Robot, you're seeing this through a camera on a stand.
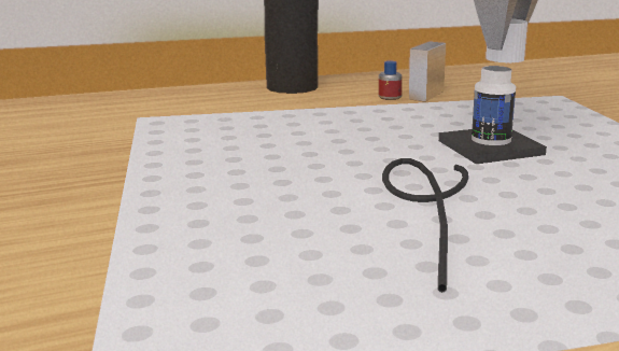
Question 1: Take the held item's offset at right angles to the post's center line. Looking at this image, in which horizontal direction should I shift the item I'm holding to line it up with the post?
To the left.
